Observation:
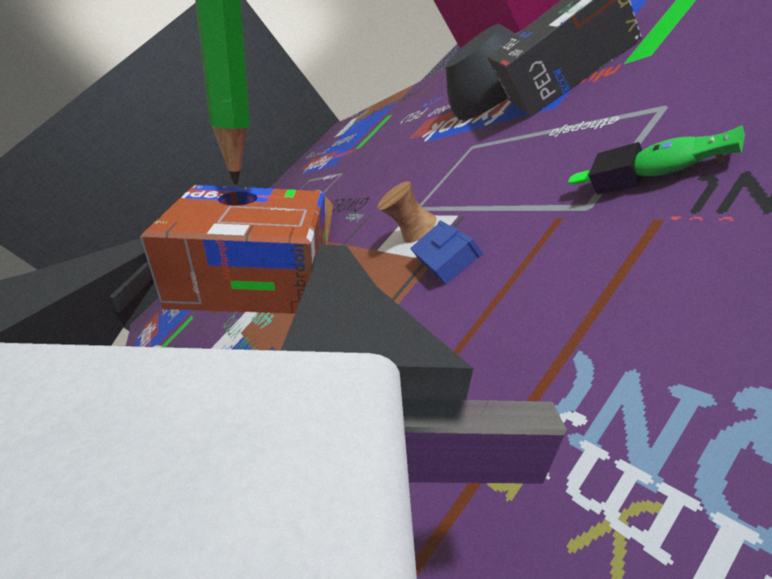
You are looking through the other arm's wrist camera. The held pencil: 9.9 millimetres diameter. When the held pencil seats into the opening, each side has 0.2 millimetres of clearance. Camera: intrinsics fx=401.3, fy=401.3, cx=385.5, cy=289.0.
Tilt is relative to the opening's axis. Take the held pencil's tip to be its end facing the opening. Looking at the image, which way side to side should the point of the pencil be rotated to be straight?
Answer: Right
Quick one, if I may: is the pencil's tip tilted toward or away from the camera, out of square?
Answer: Toward
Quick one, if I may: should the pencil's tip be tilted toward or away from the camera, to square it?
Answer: Away
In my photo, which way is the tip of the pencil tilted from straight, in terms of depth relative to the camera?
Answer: Toward the camera
